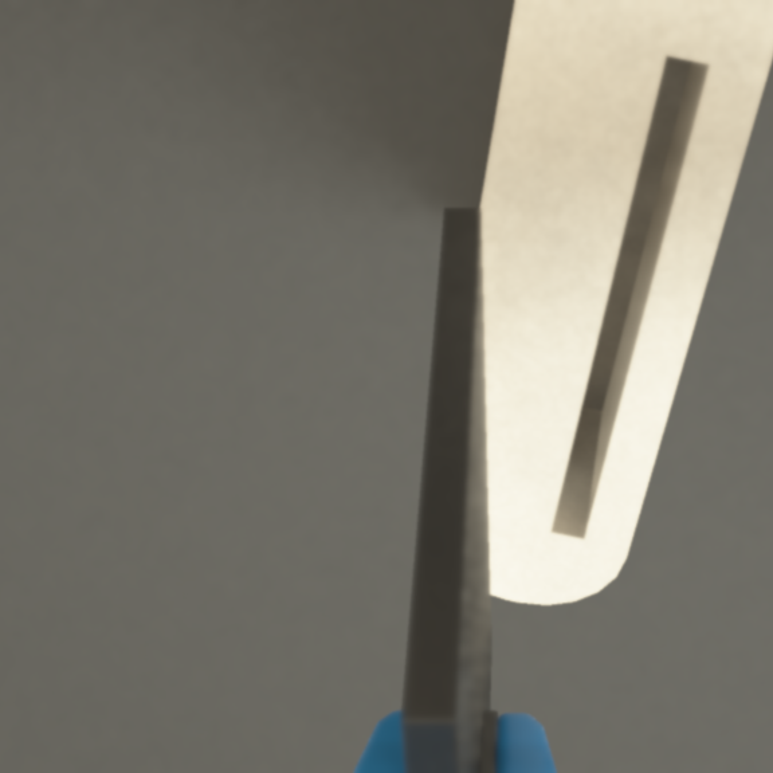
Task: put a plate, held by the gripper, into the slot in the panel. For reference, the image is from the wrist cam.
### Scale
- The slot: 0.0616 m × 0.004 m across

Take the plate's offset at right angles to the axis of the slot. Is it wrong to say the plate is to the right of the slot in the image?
Yes

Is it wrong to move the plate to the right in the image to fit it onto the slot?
No

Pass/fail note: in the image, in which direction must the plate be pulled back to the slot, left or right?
Right

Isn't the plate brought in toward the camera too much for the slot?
No

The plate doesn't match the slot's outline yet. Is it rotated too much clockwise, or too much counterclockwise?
It's rotated too much counterclockwise.

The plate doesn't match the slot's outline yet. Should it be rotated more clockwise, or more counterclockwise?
It should be rotated more clockwise.

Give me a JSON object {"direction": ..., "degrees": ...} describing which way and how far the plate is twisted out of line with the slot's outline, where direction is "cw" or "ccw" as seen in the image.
{"direction": "ccw", "degrees": 9}

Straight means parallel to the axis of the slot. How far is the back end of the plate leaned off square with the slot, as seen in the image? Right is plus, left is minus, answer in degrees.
7°
